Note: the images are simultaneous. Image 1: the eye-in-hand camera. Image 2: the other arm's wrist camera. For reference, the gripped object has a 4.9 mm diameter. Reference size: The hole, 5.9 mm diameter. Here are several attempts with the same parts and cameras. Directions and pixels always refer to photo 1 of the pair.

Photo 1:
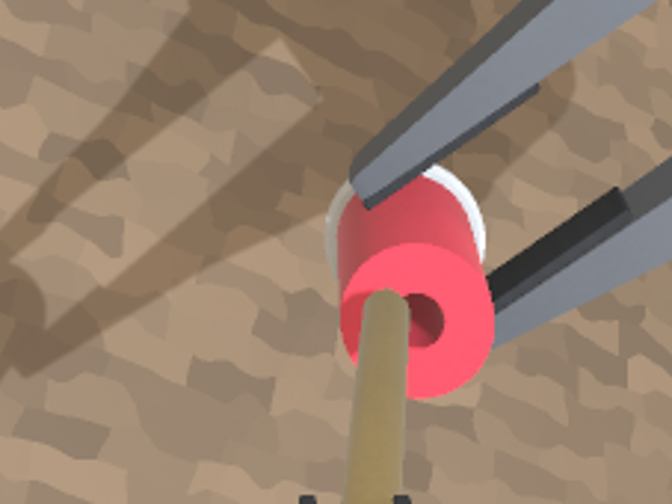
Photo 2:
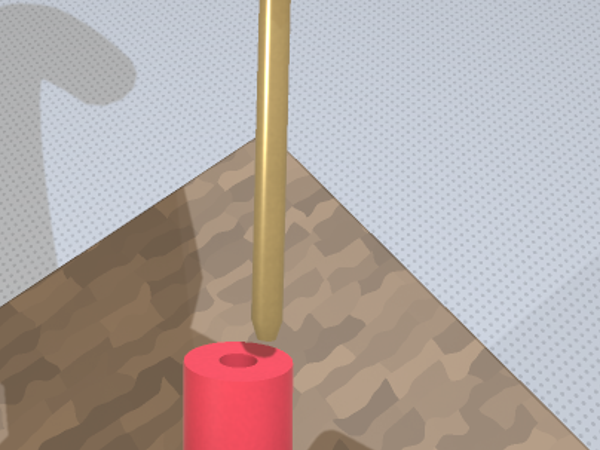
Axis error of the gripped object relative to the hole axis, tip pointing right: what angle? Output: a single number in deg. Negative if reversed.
4.2

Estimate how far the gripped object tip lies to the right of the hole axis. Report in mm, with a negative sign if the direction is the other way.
-2.9

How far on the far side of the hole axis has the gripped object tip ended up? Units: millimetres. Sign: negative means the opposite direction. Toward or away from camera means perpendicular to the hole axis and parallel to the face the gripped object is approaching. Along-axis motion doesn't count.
-3.4

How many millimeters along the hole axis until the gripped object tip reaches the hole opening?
3.0 mm

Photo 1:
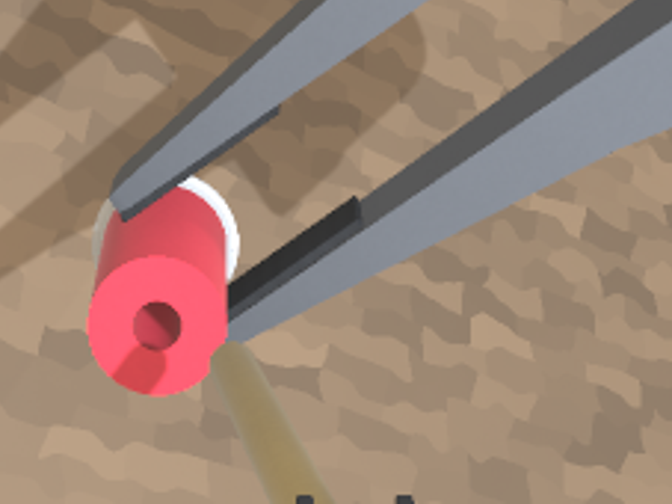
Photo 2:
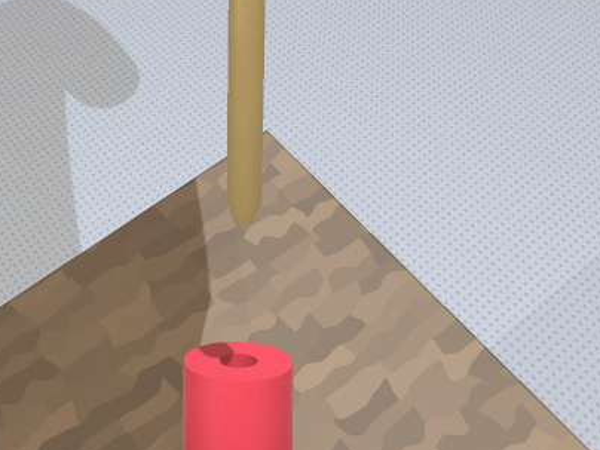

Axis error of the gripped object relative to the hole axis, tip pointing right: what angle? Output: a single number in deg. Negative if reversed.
-8.5

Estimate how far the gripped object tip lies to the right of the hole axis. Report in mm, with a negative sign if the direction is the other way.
8.0

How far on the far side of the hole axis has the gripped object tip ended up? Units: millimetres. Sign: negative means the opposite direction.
-6.6

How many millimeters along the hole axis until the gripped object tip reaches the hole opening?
23.4 mm

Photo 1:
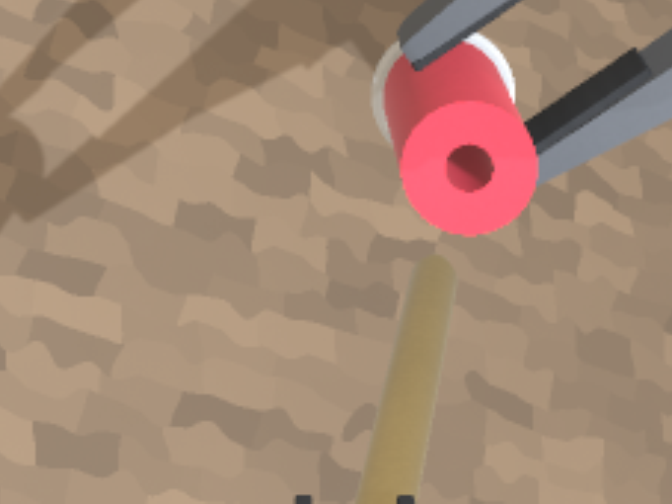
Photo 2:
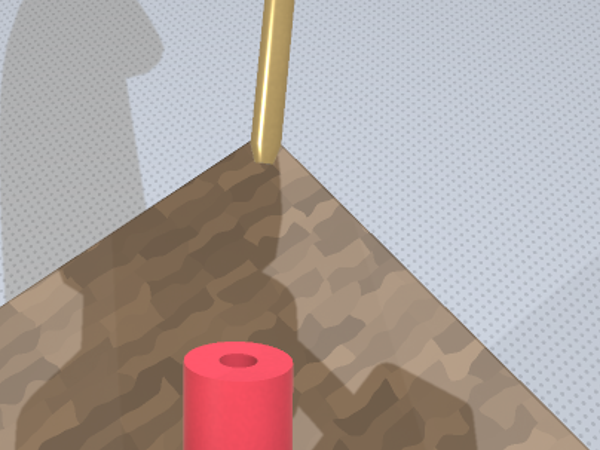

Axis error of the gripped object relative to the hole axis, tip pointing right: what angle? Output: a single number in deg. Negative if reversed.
11.2

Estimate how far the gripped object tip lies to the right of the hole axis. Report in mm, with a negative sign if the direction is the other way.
-6.8

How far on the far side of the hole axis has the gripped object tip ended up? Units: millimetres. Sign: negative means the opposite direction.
-2.3

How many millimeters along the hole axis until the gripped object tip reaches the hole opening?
29.0 mm

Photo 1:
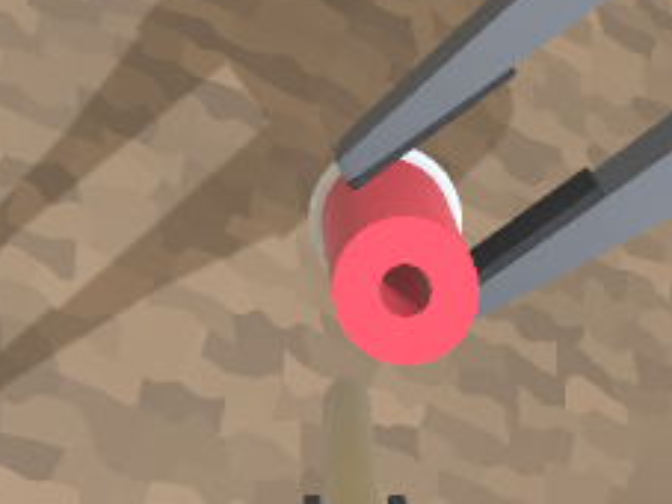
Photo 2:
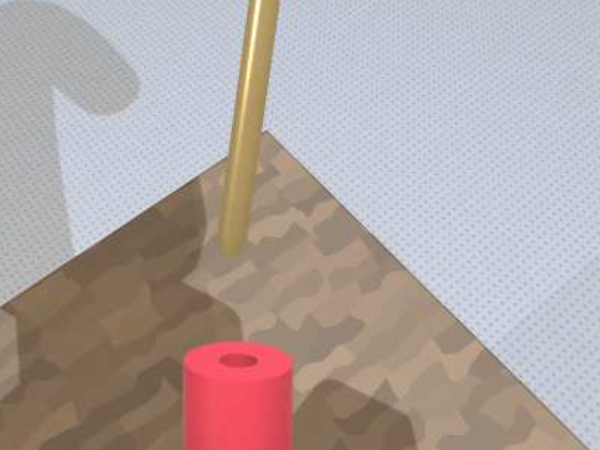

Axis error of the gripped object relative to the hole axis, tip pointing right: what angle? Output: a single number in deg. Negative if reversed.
0.9

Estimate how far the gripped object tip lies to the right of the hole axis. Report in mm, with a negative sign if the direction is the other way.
-8.8

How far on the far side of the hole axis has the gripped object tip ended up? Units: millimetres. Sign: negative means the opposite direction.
4.6

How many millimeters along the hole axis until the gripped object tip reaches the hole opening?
13.7 mm

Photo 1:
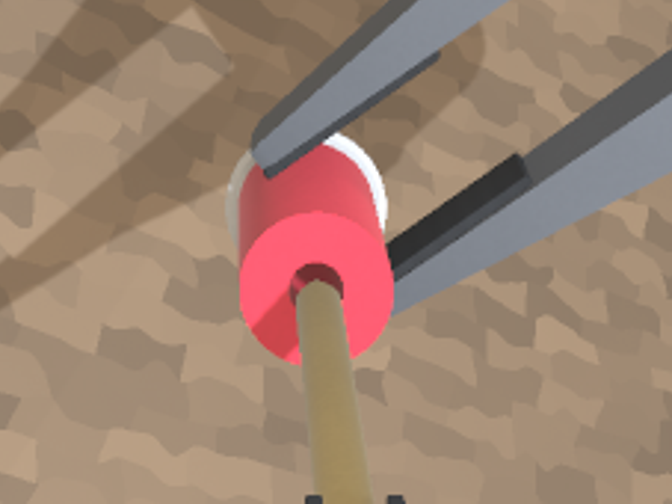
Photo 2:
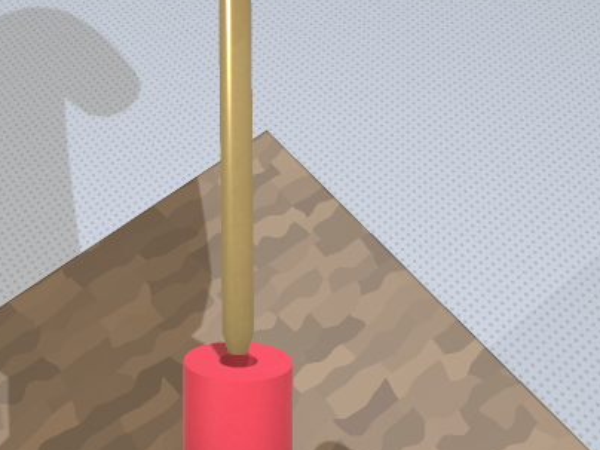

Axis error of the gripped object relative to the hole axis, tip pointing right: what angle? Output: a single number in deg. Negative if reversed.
-0.1

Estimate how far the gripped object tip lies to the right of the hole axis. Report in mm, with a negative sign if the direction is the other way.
0.0

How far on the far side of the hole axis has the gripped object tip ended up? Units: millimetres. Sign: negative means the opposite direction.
0.0

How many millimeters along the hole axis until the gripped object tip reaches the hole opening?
1.4 mm

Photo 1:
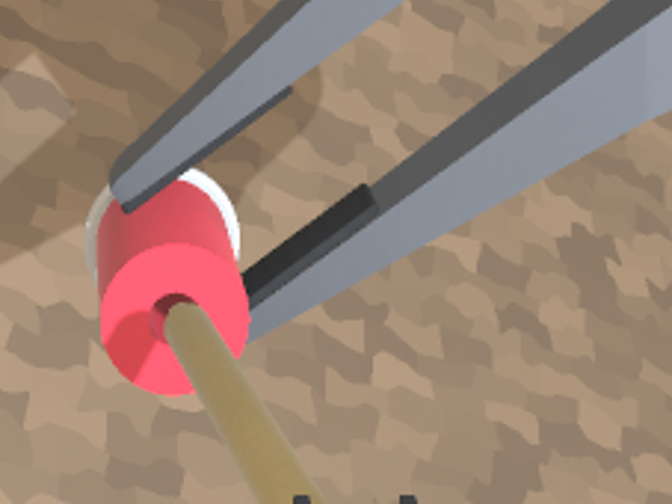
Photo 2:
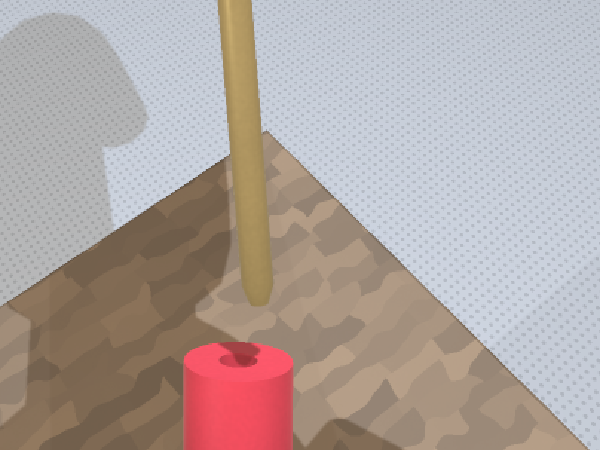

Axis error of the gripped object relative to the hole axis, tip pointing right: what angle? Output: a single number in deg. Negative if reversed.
-8.3

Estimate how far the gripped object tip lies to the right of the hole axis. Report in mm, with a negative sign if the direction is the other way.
0.7

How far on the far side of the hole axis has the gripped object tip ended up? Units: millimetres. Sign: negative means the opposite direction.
-3.6

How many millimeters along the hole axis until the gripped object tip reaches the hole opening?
9.5 mm
